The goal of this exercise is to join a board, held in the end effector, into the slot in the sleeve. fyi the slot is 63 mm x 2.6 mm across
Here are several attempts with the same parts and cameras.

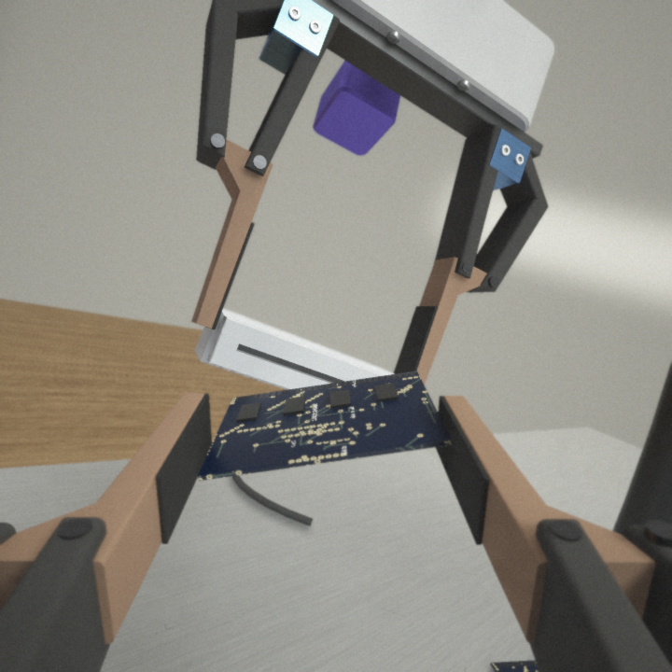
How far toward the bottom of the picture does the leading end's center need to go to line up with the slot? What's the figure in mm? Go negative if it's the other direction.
0
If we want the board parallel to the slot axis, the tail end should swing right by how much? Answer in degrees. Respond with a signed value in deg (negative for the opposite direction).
19
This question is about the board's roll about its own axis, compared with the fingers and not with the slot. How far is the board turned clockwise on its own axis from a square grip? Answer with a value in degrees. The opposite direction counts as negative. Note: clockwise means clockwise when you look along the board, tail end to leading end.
-10
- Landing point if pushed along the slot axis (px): (310, 376)
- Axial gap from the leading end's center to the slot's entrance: 16 mm

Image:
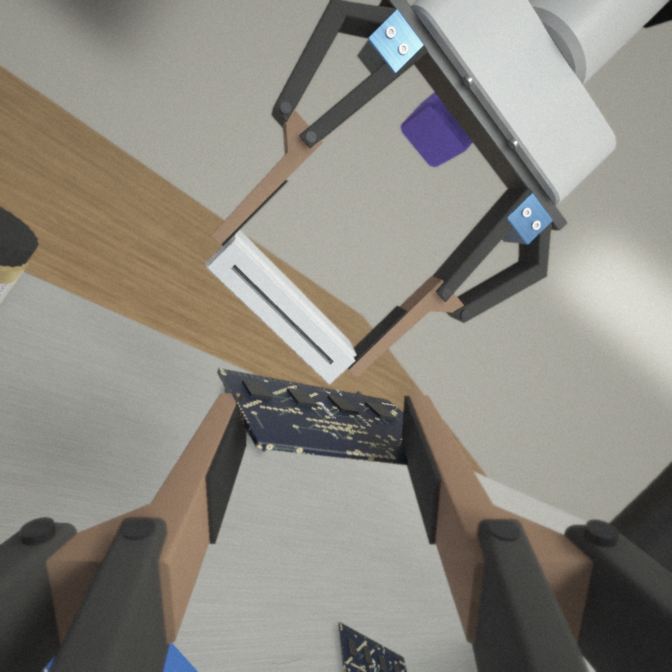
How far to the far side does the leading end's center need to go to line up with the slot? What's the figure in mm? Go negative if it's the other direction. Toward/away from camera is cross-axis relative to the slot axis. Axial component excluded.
-8
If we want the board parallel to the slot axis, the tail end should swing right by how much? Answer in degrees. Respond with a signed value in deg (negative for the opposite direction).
-16
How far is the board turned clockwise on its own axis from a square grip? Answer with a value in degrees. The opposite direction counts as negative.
19
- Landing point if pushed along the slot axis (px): (299, 331)
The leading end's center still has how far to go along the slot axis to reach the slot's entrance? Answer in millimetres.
Unclear from nearly end-on: roughly 61 to 84 mm. A side view would help.

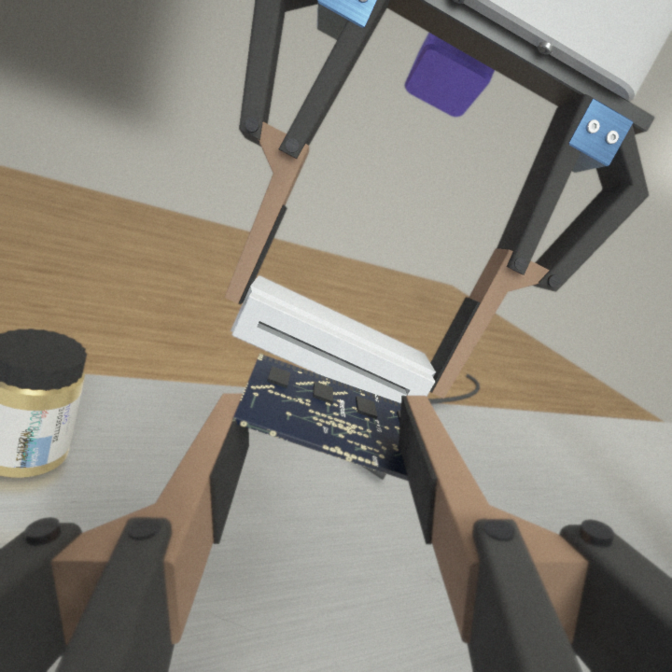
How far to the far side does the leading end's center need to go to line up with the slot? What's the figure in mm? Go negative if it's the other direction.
-2
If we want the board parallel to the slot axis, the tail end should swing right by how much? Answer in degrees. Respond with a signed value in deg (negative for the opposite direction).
0
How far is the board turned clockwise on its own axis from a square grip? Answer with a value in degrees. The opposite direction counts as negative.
20
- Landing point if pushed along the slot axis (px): (345, 364)
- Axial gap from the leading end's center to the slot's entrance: 22 mm

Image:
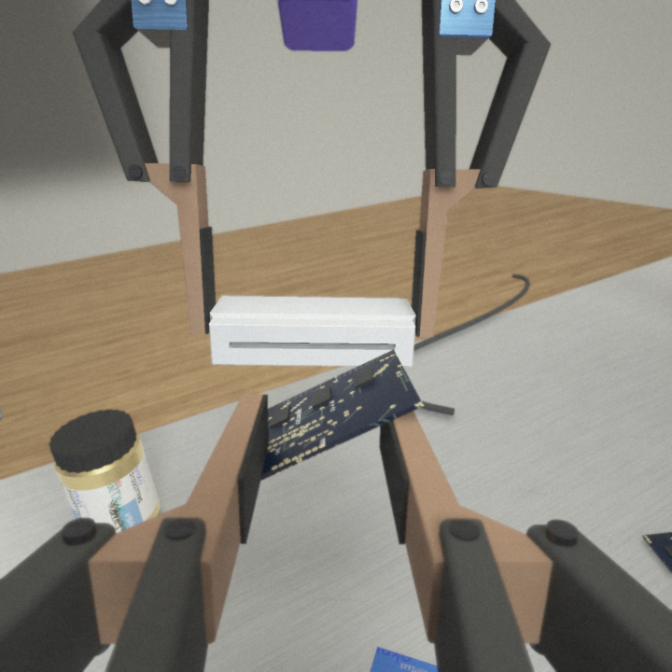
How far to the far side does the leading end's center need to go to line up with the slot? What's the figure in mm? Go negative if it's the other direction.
-6
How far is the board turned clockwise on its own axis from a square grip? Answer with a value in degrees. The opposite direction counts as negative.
-27
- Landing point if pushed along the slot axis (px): (312, 359)
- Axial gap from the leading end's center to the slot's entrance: 26 mm

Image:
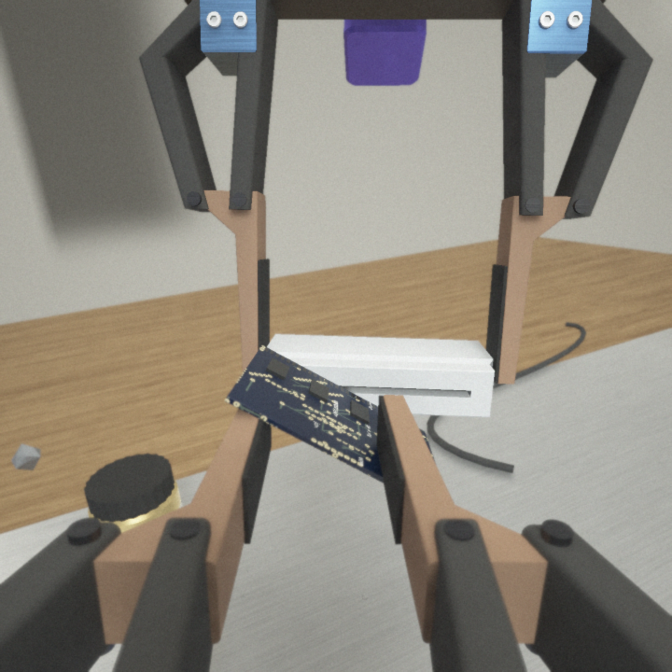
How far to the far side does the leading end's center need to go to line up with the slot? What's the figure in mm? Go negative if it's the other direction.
1
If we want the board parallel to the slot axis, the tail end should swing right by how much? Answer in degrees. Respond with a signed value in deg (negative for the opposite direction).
-2
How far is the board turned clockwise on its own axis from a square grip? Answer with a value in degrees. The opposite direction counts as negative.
28
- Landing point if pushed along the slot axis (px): (344, 388)
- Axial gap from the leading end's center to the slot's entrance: 2 mm

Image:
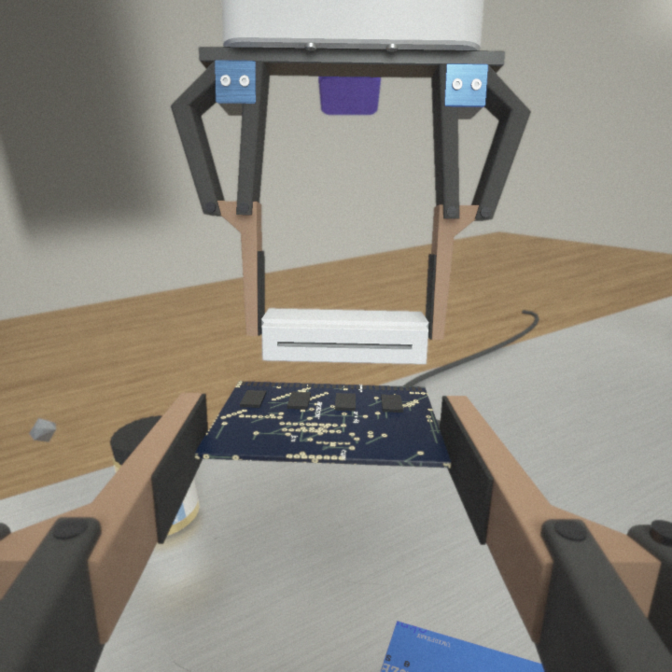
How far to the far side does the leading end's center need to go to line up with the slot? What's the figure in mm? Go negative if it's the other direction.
6
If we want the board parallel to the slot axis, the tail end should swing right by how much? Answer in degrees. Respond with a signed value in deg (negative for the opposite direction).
1
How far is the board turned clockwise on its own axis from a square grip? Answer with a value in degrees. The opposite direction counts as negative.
0
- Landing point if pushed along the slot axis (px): (335, 333)
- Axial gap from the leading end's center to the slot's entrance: 67 mm

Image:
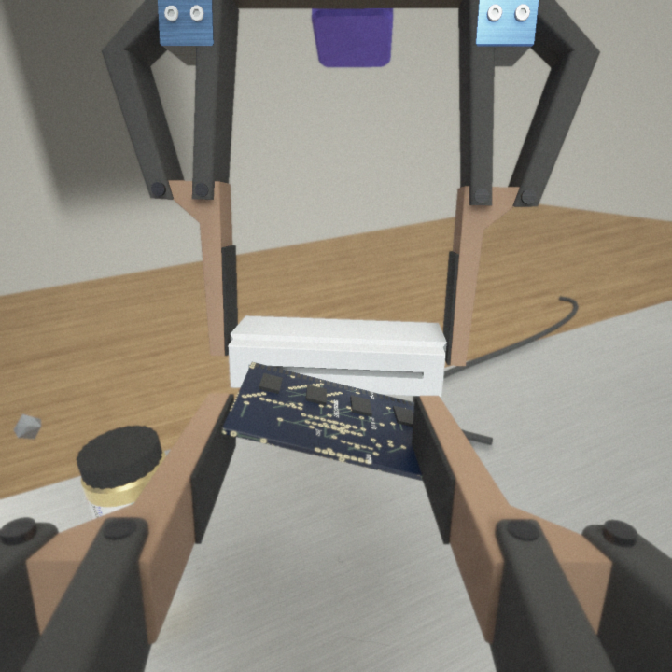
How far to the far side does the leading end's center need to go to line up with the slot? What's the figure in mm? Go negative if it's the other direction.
1
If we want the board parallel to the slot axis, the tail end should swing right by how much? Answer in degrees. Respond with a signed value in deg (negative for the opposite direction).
-5
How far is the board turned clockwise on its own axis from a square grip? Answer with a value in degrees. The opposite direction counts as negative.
14
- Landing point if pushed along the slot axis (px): (344, 371)
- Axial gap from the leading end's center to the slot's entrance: 13 mm

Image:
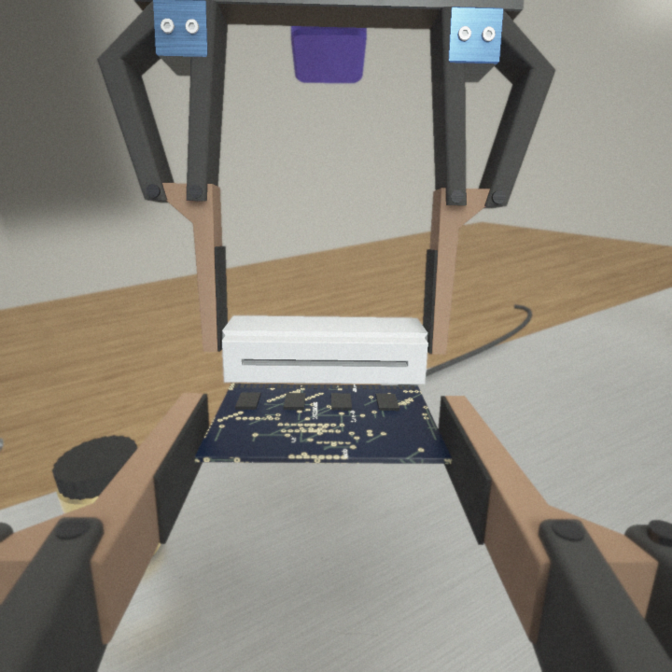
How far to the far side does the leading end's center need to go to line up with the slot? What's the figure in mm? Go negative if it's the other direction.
0
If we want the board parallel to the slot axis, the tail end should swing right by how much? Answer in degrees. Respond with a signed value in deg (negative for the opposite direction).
0
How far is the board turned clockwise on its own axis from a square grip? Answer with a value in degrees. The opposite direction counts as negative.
0
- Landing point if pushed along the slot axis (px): (325, 363)
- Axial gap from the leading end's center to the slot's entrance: 23 mm
